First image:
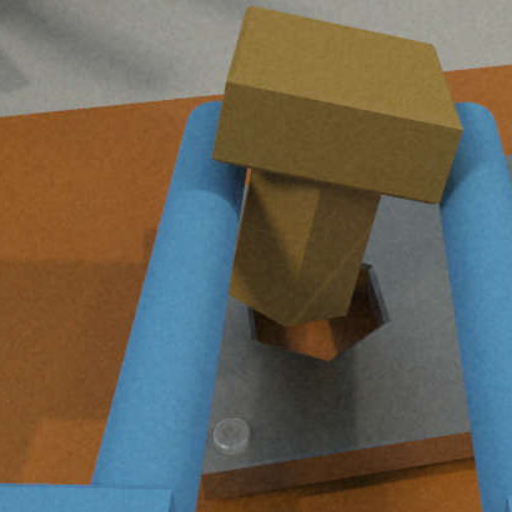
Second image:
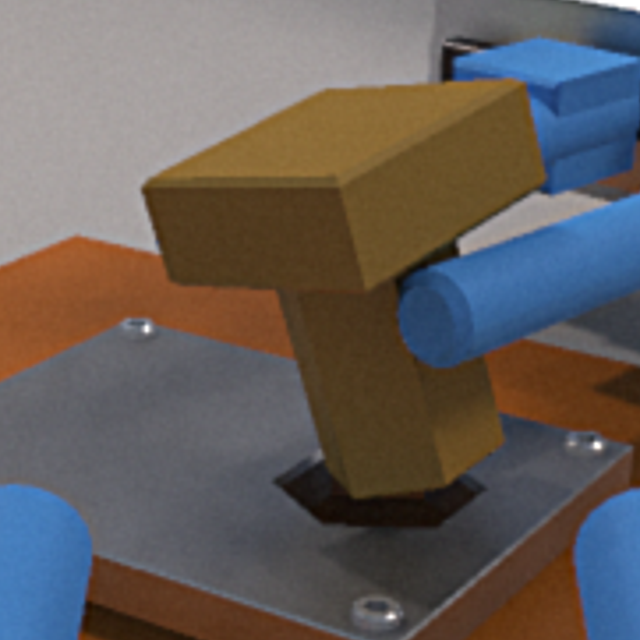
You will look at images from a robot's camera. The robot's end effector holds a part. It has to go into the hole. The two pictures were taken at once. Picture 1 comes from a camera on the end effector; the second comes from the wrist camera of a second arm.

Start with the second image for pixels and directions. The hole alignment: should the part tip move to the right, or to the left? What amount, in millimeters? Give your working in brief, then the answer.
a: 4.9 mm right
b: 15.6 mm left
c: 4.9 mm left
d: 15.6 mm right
Tip at [415, 459], hole at [379, 484]
Gap along the axis ≈ 5.3 mm
Pushed straight in, it lands at [413, 493]
Its miss has a component of 34.7 px to the right
Scale that way ≈ 7.06 px/mm
Offset = 34.7 / 7.06 = 4.9 mm
Answer: c

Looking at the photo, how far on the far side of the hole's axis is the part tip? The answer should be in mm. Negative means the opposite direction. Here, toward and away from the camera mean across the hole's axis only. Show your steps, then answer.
The second image: tip at [415, 459], hole at [379, 484]
The first image: tip at [287, 286], hole at [315, 300]
Let g be the gap along the axis, d the offset away from the second image's camera, and s the offset to the right in the second image
s ≈ 4.9 mm
In the second image it looks 3.8 mm out along the axis: 0.9 g + 0.43 d = 3.8
In the first image it looks 2.8 mm out along the axis: 0.69 g - 0.58 d - 0.44 s = 2.8
Solving: g = 5.3 mm, d = -2.2 mm
Answer: -2.2

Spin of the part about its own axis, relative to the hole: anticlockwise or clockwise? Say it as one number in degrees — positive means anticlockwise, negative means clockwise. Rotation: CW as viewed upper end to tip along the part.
-11

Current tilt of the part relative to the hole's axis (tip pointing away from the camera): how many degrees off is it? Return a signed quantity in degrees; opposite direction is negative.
-1

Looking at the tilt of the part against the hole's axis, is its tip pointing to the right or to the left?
right
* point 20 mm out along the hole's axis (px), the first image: [313, 224]
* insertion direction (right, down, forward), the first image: [0.01, 0.82, 0.57]
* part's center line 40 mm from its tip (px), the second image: [344, 188]
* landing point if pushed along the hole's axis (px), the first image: [288, 306]
